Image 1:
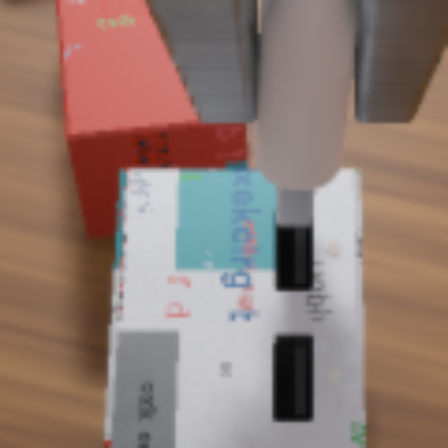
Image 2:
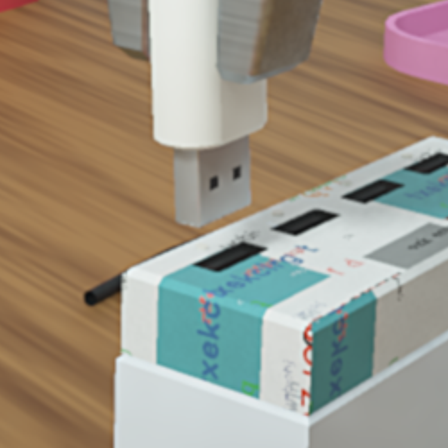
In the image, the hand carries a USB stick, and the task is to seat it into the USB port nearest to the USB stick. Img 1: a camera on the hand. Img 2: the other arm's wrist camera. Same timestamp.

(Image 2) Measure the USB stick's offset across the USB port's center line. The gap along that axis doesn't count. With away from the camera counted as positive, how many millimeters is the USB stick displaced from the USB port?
-3 mm

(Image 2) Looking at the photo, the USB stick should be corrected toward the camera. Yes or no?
No

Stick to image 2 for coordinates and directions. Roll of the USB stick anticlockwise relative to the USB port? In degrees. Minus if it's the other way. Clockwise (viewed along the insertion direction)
0.0

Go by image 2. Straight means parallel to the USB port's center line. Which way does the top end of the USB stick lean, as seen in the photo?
Left

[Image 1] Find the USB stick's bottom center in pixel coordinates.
(294, 187)

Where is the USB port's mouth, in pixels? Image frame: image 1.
(293, 249)

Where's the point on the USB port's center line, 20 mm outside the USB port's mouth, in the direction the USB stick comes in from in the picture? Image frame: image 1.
(292, 162)

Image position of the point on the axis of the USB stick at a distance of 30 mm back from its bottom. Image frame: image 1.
(306, 34)

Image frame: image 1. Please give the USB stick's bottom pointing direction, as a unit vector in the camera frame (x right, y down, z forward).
[-0.05, 0.47, 0.88]

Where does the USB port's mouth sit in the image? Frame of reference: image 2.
(230, 256)

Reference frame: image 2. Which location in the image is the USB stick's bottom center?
(213, 213)

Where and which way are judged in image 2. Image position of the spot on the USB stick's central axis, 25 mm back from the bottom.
(209, 42)

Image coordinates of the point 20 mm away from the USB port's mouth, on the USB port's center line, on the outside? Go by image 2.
(235, 125)

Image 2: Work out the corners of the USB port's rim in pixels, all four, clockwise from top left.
(189, 264), (242, 240), (270, 248), (218, 273)

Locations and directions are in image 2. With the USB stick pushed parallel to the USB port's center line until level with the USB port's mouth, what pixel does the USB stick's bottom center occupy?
(212, 265)

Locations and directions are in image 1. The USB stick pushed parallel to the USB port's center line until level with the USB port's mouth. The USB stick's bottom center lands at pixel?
(294, 220)
